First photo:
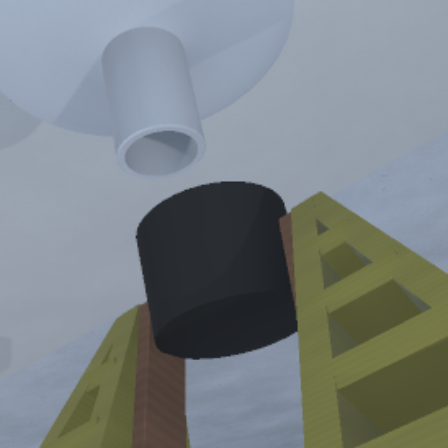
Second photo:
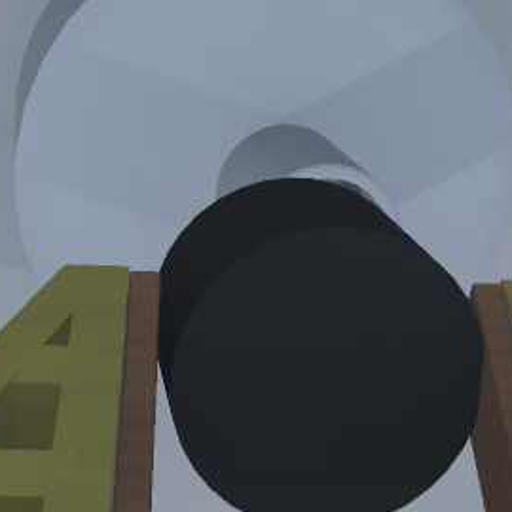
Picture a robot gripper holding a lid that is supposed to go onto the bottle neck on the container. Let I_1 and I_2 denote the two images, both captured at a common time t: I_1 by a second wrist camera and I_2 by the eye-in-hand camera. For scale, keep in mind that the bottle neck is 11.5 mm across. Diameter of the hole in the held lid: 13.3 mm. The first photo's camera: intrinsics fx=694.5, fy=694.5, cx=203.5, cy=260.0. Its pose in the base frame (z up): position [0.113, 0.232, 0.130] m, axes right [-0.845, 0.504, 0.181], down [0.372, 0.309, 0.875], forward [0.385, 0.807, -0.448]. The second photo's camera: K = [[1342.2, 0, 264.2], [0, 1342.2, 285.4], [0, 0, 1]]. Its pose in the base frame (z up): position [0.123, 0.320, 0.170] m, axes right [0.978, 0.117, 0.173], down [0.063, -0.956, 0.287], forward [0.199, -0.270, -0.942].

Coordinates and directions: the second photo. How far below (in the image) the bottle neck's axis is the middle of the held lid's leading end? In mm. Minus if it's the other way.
0.7
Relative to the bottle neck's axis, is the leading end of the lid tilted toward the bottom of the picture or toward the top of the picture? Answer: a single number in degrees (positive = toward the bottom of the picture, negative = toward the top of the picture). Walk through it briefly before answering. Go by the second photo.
Leading end at [288, 311]
10 mm back along its center line: [319, 365]
If it were straight, that would be at [322, 366]
The difference has a component of 1.6 px toward the top of the picture
At about 16.85 px/mm, that's 1.6 / 16.85 = 0.1 mm
Its back end leans asin(0.1 / 10) = 1° that way, so its leading end points toward the bottom of the picture
Final answer: 1
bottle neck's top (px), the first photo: [161, 154]
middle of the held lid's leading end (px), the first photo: [210, 223]
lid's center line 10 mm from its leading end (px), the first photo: [229, 302]
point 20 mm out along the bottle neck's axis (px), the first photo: [188, 295]
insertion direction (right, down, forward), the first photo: [-0.18, -0.88, 0.45]
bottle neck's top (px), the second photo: [325, 242]
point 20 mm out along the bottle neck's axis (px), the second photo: [399, 329]
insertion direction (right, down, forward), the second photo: [-0.17, -0.29, 0.94]
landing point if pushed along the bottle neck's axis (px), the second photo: [253, 255]
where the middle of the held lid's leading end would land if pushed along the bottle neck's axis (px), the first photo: [190, 131]
